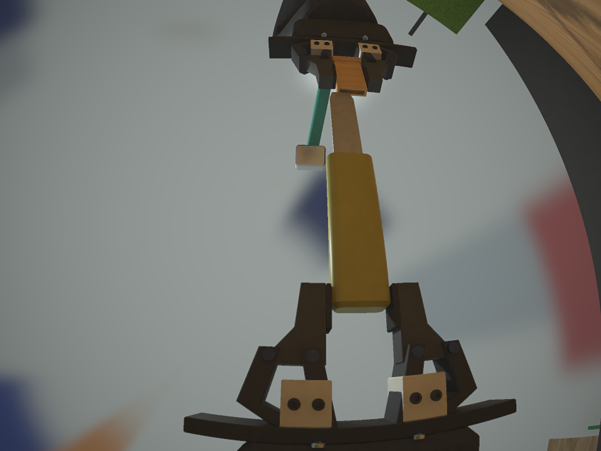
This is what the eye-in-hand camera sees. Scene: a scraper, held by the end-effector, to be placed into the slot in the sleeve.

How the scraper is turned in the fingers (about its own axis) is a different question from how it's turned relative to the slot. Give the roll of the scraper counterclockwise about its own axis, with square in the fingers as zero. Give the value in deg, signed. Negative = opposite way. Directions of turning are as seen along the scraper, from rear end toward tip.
0
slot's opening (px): (352, 92)
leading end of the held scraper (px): (340, 92)
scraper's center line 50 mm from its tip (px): (347, 143)
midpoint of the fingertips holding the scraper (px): (359, 287)
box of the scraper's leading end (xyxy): [331, 91, 349, 94]
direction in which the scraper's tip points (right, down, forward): [0.02, -0.86, 0.50]
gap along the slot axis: 1.2 mm
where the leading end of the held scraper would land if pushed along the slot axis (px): (340, 92)
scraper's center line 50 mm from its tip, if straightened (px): (346, 143)
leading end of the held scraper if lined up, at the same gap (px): (352, 93)
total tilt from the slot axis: 0°
